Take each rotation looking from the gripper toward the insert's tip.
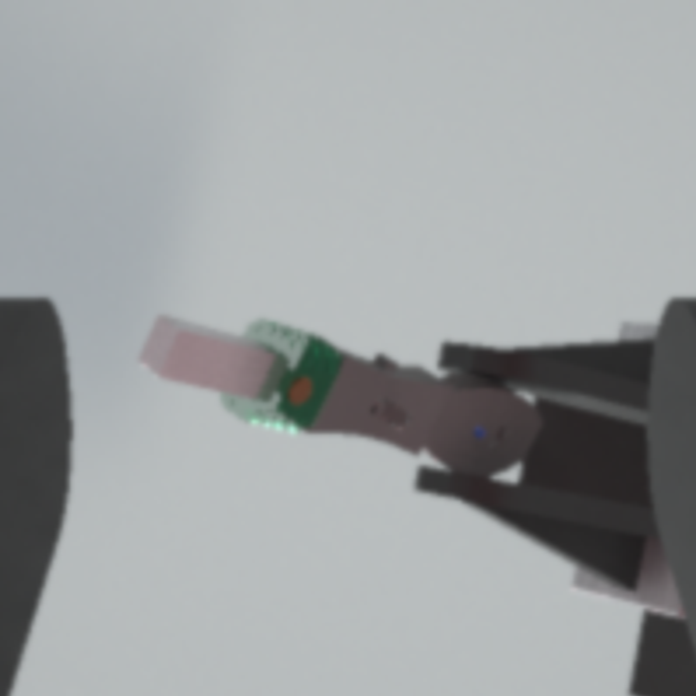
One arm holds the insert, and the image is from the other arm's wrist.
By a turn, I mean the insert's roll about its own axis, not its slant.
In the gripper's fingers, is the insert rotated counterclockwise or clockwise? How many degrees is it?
counterclockwise, 19.4 degrees
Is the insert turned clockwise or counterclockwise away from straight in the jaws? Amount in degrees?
counterclockwise, 19.4 degrees
